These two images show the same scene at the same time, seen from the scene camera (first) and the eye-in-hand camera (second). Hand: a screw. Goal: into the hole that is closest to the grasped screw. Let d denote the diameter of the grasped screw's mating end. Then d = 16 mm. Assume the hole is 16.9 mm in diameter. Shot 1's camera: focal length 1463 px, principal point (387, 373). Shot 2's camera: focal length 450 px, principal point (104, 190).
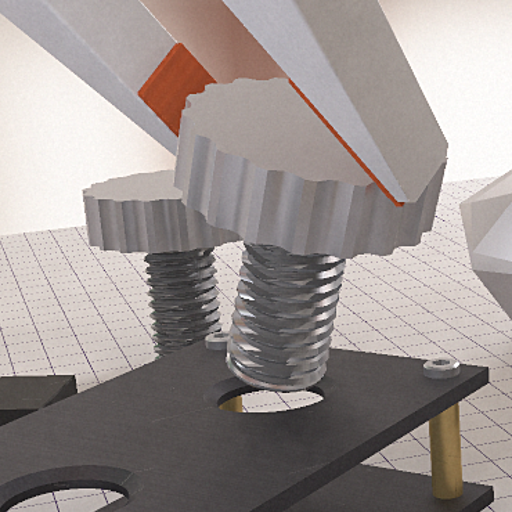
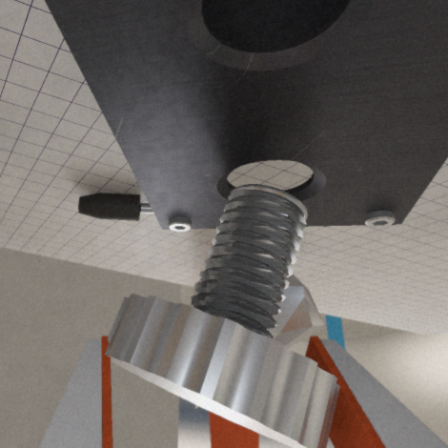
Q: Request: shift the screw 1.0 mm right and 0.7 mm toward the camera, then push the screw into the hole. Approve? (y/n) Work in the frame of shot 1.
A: No. That move goes the wrong way. Tilt the screw's tail end 13 deg left and 14 deg away from the camera, pivoting on its tip. Move the screw 1.0 mm left and 0.7 mm toward the camera. Then push it straight in.
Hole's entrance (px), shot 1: (270, 390)
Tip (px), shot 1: (274, 367)
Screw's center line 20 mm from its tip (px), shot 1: (294, 253)
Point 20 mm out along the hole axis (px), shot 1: (259, 265)
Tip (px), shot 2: (268, 203)
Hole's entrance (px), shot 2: (269, 185)
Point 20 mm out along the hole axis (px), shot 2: (276, 282)
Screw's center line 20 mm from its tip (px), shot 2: (238, 294)
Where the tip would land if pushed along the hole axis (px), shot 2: (267, 188)
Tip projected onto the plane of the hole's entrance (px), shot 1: (276, 388)
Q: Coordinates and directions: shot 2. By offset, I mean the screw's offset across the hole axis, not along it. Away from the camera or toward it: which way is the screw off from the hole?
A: away
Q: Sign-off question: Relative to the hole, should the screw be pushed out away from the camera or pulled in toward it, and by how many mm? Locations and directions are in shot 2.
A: In toward the camera, 1.1 mm
